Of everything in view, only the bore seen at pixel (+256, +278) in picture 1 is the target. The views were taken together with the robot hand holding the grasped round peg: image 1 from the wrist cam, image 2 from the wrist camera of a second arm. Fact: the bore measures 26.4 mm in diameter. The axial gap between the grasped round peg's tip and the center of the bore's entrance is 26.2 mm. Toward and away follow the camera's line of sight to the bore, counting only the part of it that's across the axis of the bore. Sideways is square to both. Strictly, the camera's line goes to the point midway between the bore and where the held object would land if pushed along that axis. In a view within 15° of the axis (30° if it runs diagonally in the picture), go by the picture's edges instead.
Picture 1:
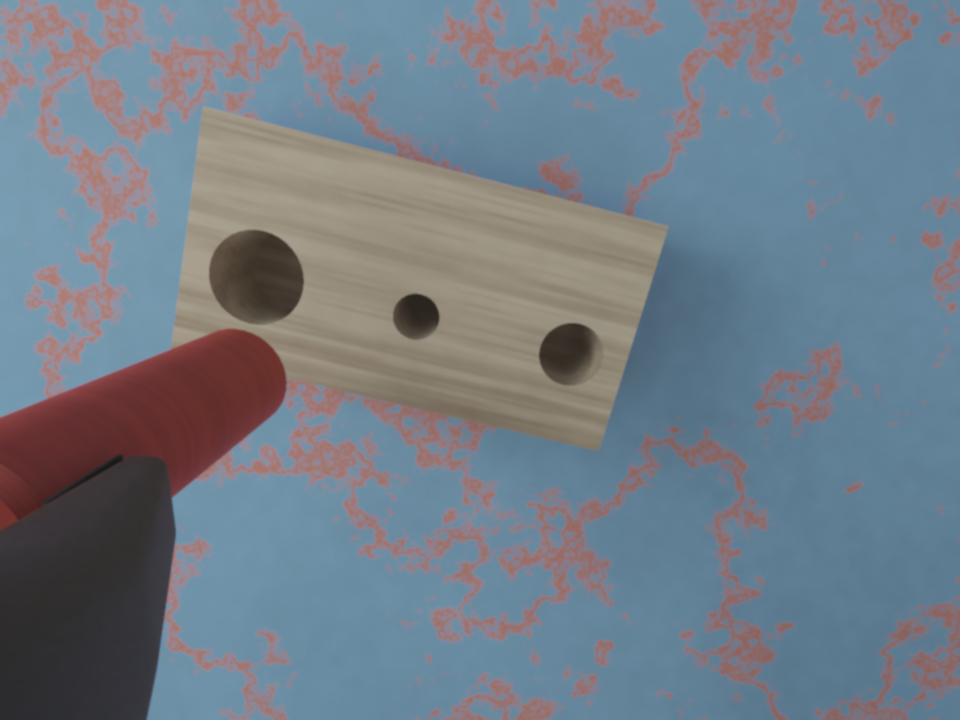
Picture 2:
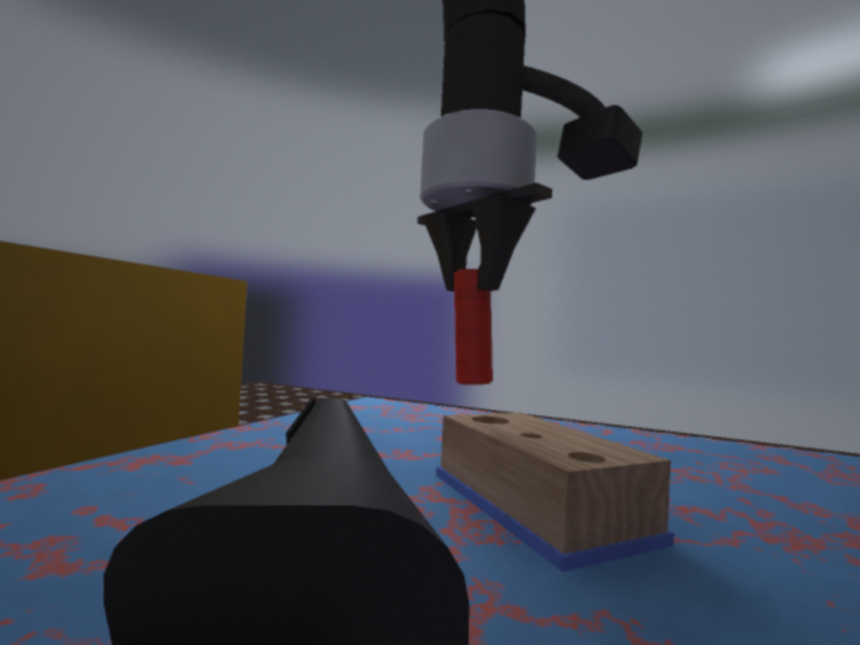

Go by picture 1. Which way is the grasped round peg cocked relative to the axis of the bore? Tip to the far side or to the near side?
Near side
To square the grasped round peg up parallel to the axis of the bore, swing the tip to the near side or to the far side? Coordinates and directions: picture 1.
Far side
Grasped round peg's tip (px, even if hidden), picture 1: (241, 375)
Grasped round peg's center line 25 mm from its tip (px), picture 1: (182, 410)
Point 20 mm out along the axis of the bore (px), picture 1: (225, 285)
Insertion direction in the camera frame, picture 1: [0.00, -0.22, 0.97]
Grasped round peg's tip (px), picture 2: (474, 383)
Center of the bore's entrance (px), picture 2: (490, 419)
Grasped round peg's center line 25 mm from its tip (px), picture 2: (473, 345)
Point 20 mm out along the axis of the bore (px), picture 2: (492, 390)
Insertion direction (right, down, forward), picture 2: [-0.05, 1.00, -0.01]
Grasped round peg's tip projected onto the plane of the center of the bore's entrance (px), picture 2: (472, 423)
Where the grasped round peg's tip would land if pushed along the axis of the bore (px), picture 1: (277, 352)
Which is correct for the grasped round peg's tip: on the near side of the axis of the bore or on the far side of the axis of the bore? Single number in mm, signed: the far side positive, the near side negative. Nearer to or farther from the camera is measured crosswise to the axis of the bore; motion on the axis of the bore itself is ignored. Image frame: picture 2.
-18.1
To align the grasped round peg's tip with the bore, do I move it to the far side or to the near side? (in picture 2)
Far side
